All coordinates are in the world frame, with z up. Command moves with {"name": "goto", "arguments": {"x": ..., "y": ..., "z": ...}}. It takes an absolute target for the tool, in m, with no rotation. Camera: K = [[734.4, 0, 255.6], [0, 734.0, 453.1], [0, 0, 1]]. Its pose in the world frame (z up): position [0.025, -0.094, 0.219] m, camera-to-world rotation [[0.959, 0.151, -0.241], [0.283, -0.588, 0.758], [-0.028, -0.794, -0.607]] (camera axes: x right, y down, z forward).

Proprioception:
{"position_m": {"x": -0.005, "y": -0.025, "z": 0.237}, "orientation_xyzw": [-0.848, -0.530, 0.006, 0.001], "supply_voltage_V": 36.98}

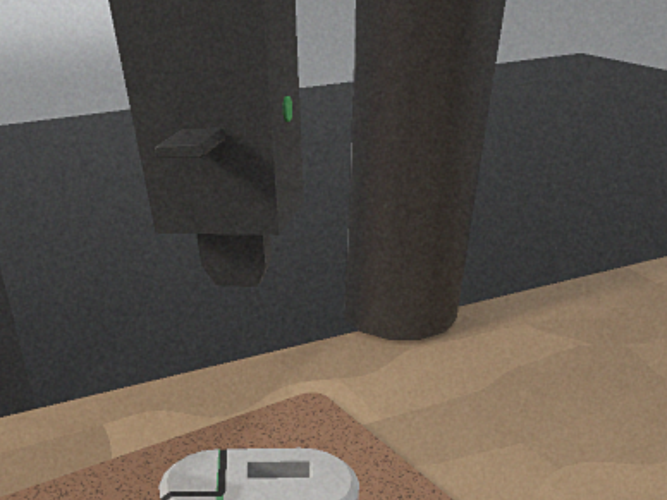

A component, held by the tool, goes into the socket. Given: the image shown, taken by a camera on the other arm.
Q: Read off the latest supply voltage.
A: 36.98 V

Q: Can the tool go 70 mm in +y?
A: {"name": "goto", "arguments": {"x": -0.005, "y": 0.045, "z": 0.237}}

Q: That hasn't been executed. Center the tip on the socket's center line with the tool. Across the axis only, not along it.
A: {"name": "goto", "arguments": {"x": -0.001, "y": -0.024, "z": 0.237}}
